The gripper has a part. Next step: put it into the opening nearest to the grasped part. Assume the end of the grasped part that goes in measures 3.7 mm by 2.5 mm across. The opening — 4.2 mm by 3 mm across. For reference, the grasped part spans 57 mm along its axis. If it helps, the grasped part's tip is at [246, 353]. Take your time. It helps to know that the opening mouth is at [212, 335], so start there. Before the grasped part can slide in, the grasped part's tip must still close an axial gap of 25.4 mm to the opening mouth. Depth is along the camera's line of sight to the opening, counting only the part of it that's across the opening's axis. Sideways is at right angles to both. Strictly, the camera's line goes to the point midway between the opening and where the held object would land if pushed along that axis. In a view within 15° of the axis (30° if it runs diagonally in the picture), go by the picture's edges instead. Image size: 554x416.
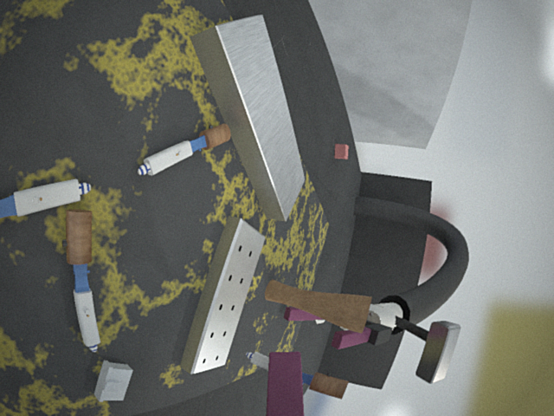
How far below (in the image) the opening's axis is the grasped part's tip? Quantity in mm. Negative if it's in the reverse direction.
0.8

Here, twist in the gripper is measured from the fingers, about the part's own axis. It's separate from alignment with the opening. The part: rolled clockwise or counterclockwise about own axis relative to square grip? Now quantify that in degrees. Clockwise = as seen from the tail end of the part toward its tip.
Unclear from this view: probably between 2° counterclockwise and 77° counterclockwise. I'd look again from closer, or from another side.

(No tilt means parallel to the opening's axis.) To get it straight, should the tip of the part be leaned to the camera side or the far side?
Lean it 2° to the camera side.

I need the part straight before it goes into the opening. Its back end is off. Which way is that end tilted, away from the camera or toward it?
Toward the camera.

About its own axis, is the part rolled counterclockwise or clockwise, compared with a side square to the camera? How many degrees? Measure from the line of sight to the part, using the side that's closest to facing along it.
Hard to tell from this view: probably between 58° clockwise and 16° counterclockwise. I'd look again from closer, or from another side.

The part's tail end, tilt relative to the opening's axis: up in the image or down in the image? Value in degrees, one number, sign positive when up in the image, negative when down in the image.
-1

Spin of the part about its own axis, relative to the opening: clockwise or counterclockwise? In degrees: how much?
Unclear from this view: probably between 49° clockwise and 26° counterclockwise. A closer look or another angle would help.

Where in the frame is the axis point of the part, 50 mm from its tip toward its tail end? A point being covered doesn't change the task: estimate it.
[331, 386]

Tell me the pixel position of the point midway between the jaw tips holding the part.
[284, 363]

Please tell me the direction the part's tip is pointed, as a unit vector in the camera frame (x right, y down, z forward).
[-0.88, -0.12, 0.46]

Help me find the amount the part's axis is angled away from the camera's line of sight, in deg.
66°

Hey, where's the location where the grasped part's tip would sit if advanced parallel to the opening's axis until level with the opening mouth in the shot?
[211, 336]
